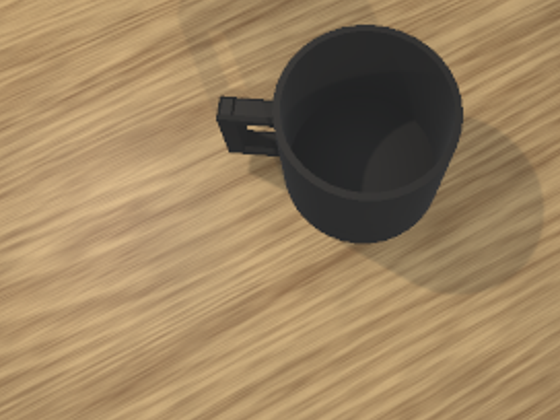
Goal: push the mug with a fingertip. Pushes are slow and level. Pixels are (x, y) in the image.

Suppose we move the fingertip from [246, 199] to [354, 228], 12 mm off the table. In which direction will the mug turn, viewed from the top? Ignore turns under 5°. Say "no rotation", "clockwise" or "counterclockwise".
counterclockwise
